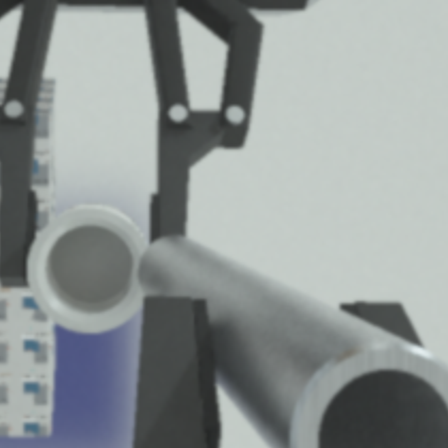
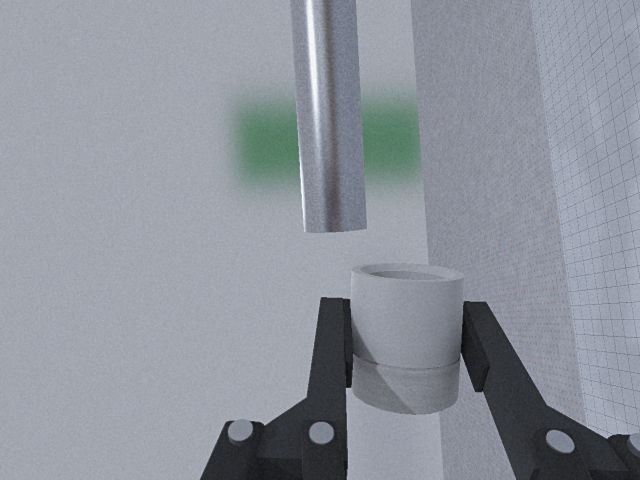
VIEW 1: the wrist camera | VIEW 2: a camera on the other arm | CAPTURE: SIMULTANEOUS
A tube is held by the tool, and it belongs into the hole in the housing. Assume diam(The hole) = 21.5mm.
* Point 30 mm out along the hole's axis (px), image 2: (411, 158)
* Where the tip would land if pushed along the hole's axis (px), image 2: (334, 270)
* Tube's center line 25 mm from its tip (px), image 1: (193, 287)
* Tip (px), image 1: (174, 272)
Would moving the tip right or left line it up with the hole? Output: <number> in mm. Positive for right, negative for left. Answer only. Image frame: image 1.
-19.6
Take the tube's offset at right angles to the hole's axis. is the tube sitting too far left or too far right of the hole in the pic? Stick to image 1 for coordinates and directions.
too far right
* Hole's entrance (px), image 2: (406, 271)
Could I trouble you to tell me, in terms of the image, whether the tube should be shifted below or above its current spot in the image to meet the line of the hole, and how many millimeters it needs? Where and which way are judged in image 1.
Below, 0.8 mm
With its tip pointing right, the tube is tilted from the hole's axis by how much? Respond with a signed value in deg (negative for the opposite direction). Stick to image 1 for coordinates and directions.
-4.6
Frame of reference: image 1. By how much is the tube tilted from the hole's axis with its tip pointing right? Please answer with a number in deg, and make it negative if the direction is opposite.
-4.6
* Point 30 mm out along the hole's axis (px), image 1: (85, 287)
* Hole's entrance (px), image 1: (89, 270)
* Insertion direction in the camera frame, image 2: [-0.02, 1.00, 0.09]
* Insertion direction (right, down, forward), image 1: [0.01, -0.02, 1.00]
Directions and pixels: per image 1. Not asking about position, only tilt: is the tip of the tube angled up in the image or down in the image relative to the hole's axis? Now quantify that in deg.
0.1° down
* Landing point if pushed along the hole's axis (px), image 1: (171, 267)
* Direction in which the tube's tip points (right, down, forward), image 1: [-0.07, -0.02, 1.00]
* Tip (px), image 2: (335, 229)
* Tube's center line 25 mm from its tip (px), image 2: (330, 134)
